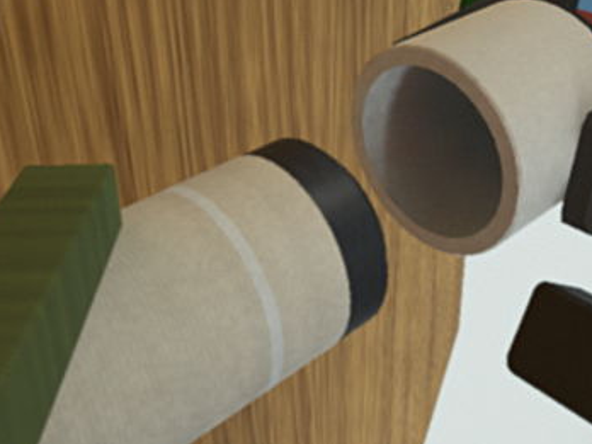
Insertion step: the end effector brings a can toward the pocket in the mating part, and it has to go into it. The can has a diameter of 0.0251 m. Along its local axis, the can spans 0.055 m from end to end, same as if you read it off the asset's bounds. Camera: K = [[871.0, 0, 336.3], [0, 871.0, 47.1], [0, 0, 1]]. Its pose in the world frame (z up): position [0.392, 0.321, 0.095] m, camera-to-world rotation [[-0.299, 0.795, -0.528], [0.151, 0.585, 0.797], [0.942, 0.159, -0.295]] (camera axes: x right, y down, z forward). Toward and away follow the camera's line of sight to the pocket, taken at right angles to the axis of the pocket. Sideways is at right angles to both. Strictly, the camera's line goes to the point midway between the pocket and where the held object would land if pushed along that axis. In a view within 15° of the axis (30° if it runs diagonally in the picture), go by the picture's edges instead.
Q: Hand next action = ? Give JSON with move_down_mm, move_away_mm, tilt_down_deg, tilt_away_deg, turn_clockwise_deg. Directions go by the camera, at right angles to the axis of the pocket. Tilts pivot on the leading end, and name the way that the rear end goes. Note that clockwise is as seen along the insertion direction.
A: {"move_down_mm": -2.0, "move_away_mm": 2.8, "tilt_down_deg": 0, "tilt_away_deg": 0, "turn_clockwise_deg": 0}
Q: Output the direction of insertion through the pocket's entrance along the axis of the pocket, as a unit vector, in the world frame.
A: [-0.77, 0.45, 0.45]
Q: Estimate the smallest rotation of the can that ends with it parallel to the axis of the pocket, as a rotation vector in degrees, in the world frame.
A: [0, 0, 0]
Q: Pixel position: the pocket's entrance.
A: x=427, y=152
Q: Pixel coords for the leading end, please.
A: x=327, y=225
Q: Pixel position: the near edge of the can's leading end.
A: x=370, y=201
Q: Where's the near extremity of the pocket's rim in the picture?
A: x=485, y=120
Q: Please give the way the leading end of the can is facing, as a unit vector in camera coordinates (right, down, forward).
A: [0.72, -0.28, 0.63]
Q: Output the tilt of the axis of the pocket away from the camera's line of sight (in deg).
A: 48°
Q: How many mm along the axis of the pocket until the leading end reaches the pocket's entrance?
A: 23.4 mm
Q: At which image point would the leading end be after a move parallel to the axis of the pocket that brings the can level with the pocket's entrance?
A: x=445, y=158
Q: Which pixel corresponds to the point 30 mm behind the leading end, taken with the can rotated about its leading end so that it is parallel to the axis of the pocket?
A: x=118, y=341
